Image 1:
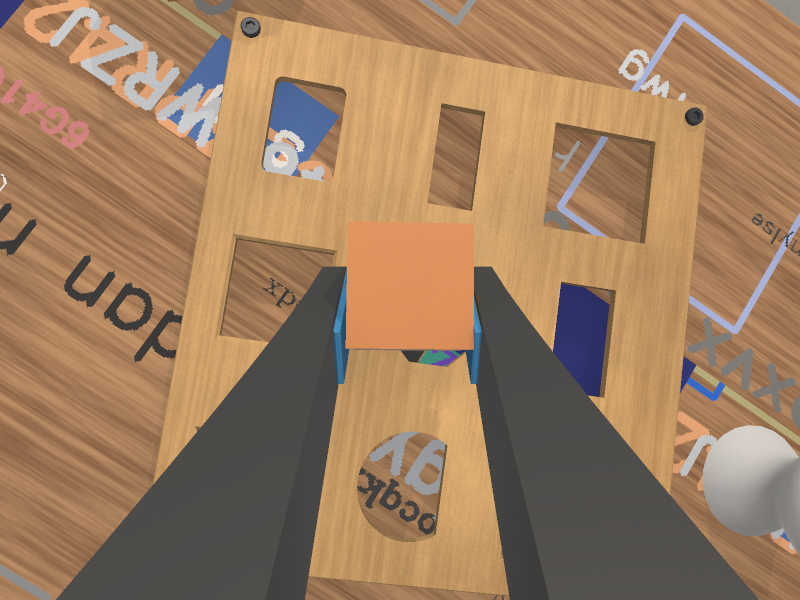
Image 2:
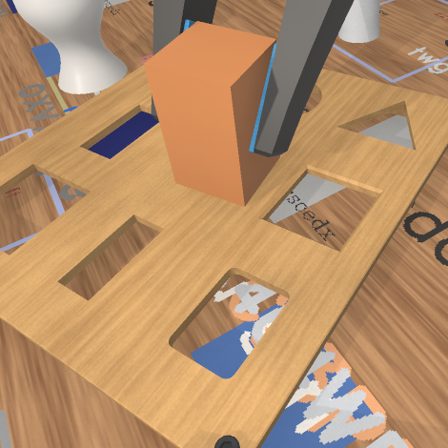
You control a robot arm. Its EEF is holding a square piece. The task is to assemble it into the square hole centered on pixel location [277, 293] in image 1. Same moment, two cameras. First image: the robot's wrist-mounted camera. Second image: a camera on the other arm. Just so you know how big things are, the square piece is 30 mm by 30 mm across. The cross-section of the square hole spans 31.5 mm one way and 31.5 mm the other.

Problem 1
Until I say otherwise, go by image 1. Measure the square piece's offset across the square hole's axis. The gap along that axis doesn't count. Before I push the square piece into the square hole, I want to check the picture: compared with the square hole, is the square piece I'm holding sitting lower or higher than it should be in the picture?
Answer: lower
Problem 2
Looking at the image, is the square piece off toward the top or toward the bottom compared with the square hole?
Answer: It's off toward the bottom of the image.
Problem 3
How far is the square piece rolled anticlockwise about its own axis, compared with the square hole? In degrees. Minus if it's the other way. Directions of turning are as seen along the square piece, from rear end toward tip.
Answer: 8
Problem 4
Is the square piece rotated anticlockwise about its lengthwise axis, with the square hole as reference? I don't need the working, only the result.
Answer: Yes
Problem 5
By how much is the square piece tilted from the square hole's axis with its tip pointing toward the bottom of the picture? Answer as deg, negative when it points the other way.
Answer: 1
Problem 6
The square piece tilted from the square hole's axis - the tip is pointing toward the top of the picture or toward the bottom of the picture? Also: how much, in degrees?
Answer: Down, 1°
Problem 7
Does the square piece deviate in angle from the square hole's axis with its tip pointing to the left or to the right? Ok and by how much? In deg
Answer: Right, 5°
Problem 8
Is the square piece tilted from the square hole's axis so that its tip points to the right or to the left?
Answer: Right
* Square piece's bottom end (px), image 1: [403, 303]
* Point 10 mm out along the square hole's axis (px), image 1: [274, 290]
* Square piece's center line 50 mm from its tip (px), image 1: [410, 285]
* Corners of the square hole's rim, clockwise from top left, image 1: [235, 237], [334, 253], [319, 349], [218, 335]
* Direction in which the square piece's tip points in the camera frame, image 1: [-0.04, 0.09, 1.00]
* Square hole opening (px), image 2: [321, 203]
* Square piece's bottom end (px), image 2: [229, 169]
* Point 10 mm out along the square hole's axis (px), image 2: [321, 183]
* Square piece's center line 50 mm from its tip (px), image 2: [212, 51]
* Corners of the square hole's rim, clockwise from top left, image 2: [307, 166], [380, 191], [339, 248], [262, 216]
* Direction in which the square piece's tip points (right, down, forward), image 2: [0.00, 0.66, 0.75]
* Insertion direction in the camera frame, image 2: [0.07, 0.69, 0.72]
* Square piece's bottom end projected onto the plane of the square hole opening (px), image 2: [230, 174]
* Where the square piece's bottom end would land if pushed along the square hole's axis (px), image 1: [402, 304]
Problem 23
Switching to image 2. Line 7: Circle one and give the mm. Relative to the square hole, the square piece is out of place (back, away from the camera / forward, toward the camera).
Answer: Back, away from the camera, 23.5 mm
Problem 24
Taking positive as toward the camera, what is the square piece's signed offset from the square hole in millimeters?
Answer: -23.5 mm
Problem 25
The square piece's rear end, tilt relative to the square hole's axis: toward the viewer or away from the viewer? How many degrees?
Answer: Toward, 3°
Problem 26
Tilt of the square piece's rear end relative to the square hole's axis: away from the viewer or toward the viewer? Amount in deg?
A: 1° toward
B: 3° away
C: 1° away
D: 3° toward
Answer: D
